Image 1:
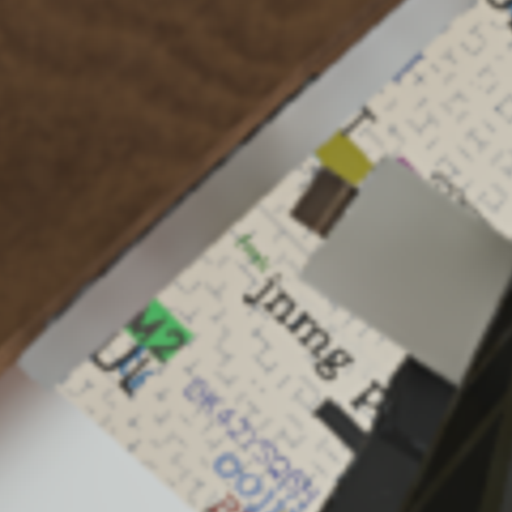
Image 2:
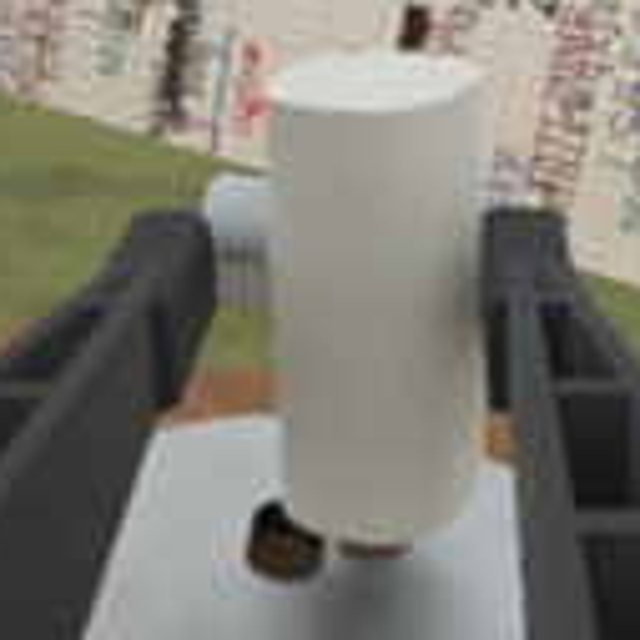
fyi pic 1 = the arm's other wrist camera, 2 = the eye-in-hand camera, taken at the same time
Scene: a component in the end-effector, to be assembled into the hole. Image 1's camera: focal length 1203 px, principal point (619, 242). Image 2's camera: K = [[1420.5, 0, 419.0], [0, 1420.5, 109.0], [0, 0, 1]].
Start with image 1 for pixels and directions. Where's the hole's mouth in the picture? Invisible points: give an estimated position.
(342, 119)
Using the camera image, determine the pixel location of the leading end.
(305, 189)
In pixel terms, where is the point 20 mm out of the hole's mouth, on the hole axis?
(445, 225)
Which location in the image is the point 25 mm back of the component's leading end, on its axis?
(454, 290)
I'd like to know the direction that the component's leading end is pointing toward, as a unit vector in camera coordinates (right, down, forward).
[-0.79, -0.57, -0.22]
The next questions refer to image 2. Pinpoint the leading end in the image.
(384, 527)
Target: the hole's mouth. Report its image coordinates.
(286, 539)
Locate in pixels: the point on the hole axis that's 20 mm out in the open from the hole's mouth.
(313, 391)
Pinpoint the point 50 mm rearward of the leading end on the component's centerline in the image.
(374, 120)
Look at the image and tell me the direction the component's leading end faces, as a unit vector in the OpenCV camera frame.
[0.02, 0.96, 0.27]
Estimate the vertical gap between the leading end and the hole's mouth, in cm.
0.36 cm
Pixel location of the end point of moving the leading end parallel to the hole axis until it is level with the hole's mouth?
(379, 553)
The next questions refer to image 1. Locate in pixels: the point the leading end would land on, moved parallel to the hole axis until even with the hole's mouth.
(286, 170)
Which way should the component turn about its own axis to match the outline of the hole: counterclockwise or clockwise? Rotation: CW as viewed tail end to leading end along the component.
Counterclockwise
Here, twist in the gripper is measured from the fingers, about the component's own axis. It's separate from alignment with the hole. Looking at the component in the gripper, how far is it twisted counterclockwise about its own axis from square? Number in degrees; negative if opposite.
-19.9
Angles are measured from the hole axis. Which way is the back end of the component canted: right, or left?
It's canted right.
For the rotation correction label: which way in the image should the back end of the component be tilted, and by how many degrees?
Left, 11.3°
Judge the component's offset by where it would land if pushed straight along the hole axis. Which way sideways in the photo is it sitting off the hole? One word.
left
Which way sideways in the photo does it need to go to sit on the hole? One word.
right
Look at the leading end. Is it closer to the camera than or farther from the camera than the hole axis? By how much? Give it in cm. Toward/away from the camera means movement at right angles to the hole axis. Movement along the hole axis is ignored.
Farther, 0.44 cm
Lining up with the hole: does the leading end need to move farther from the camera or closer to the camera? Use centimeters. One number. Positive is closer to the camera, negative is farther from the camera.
0.44
